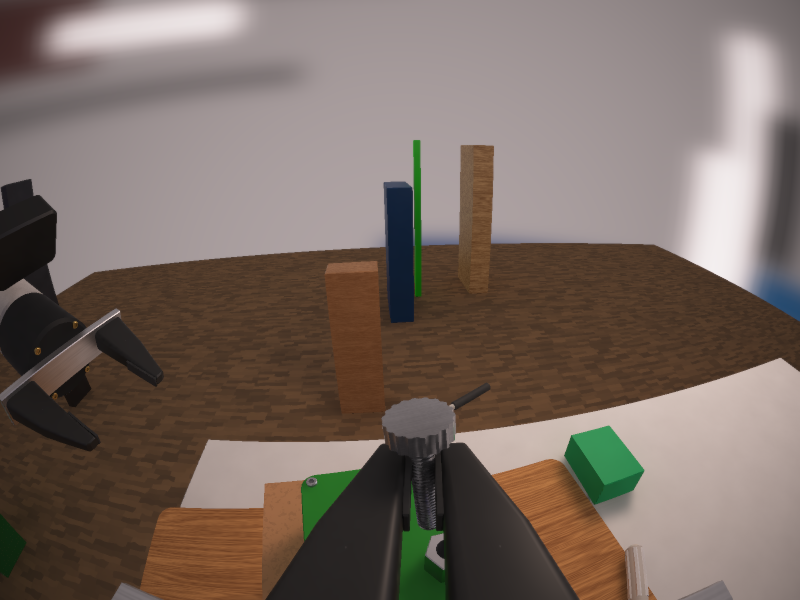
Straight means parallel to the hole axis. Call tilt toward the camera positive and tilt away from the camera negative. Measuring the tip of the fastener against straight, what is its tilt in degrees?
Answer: +7°
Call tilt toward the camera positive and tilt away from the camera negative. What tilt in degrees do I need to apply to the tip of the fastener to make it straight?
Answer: -7°
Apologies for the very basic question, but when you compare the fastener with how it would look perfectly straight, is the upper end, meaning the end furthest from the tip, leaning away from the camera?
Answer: Yes
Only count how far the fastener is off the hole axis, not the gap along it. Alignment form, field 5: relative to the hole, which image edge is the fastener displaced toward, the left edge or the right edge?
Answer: Left edge
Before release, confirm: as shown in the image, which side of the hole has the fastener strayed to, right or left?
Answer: Left
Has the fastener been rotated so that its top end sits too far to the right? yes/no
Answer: no
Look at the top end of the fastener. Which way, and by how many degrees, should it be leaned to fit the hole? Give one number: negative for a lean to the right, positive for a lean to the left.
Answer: -6°
